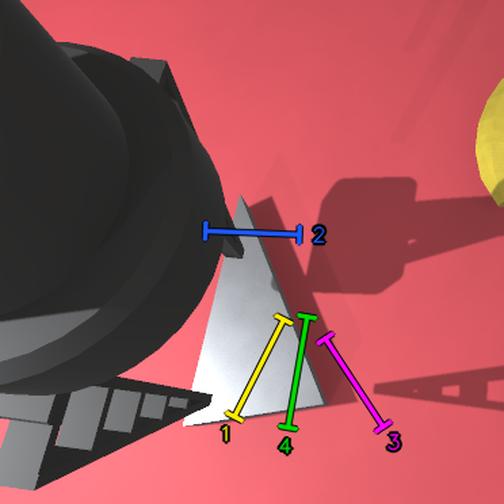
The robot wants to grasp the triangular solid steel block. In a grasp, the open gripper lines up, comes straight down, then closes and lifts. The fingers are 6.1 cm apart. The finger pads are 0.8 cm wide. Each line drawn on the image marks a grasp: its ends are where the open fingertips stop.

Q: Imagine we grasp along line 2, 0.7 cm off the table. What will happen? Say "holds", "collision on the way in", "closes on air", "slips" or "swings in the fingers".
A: swings in the fingers
